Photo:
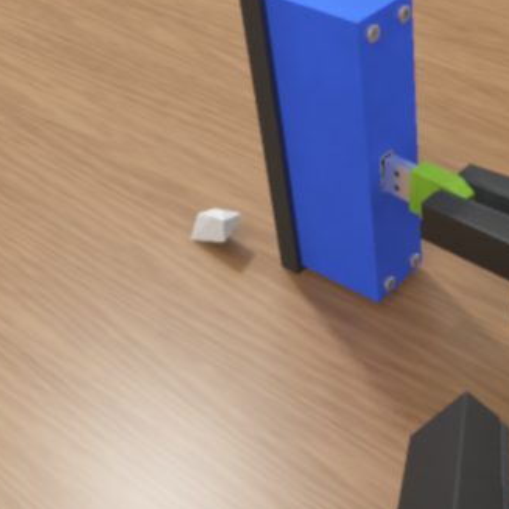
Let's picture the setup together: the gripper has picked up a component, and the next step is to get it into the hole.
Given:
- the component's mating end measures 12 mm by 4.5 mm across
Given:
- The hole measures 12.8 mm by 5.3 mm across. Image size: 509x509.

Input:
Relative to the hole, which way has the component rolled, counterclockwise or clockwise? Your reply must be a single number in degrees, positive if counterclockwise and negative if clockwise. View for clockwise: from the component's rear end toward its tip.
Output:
-5
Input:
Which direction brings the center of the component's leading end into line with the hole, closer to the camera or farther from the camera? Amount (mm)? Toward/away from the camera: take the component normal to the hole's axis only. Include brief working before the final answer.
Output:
Tip at (388, 171), hole at (387, 171)
Gap along the axis ≈ 0.3 mm
Pushed straight in, it lands at (387, 171)
Its miss has a component of 0.1 px farther from the camera
Scale that way ≈ 1.6 px/mm
Offset = 0.1 / 1.6 = 0.1 mm
=> Closer, 0.1 mm
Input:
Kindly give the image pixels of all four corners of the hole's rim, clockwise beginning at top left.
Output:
(381, 159), (391, 151), (393, 183), (383, 191)
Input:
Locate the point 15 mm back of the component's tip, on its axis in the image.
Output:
(424, 189)
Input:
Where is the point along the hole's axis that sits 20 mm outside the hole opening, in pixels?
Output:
(437, 192)
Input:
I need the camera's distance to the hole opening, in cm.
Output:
30.0 cm
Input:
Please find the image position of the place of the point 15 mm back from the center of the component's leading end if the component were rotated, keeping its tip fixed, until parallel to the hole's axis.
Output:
(425, 187)
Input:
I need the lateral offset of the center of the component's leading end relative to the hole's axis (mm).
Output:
0.1 mm
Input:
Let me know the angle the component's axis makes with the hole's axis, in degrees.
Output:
3°
